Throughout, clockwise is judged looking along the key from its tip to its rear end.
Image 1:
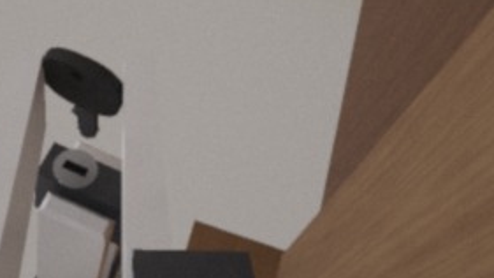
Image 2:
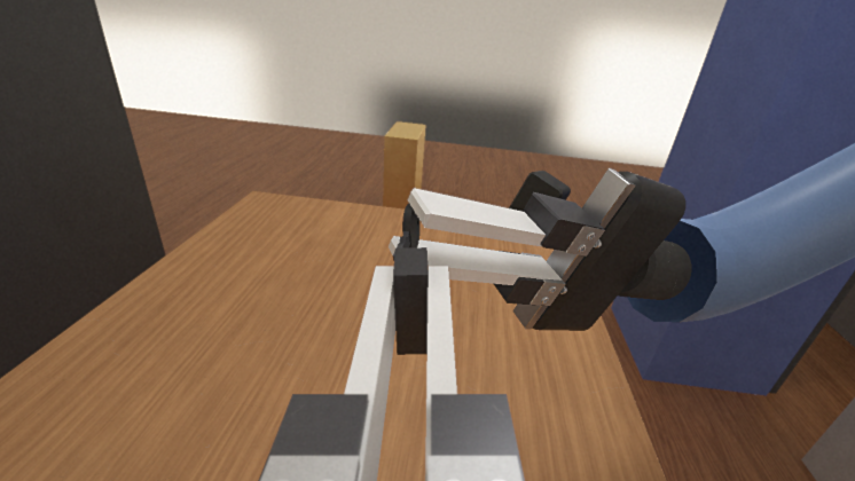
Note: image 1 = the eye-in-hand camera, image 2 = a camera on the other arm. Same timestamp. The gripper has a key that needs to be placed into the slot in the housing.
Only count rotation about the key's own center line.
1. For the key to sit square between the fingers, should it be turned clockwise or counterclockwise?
Clockwise
